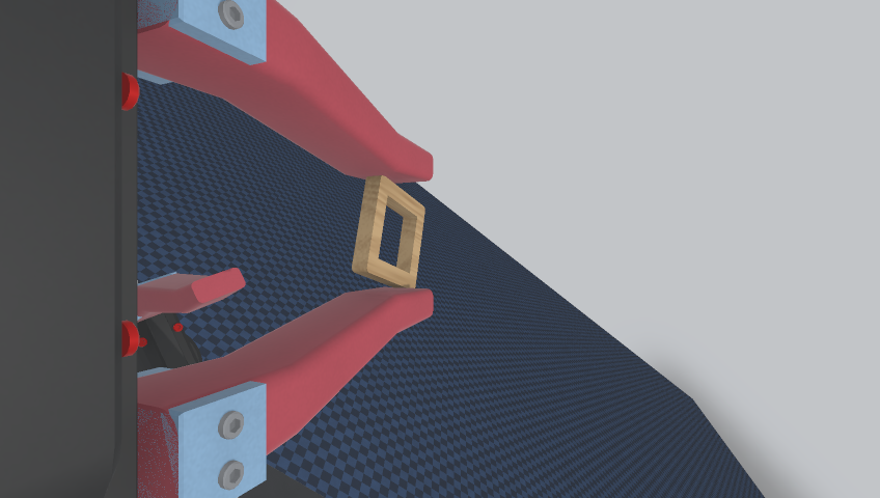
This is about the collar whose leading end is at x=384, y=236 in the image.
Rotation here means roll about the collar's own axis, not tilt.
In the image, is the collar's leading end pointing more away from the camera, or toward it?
Away
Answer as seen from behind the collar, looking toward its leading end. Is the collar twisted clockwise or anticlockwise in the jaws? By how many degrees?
15° clockwise
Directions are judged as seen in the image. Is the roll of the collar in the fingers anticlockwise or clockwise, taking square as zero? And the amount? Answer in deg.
15° clockwise
